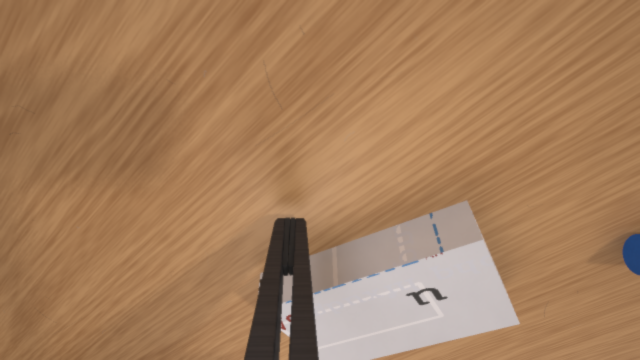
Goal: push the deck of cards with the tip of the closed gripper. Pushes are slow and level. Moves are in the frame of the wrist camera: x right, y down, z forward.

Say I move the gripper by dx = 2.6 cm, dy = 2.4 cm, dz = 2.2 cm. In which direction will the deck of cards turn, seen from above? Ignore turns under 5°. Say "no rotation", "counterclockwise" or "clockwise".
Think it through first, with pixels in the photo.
The push goes from (290, 222) to (357, 273).
In the photo, it goes mostly right.
The center of mass is at (388, 298). Projected to the push's height, it's at (387, 291).
The push's line passes through the center of mass.
Pushing right, through the center of mass, slides it with almost no turn.
Answer: no rotation
